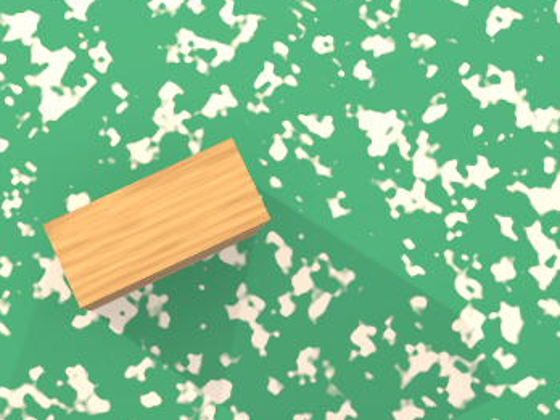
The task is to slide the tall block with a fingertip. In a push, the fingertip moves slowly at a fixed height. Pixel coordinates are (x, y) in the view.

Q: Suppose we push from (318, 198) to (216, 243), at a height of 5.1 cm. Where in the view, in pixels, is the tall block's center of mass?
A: (157, 230)

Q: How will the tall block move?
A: It slides, and turns clockwise by about 15° (seen from above).
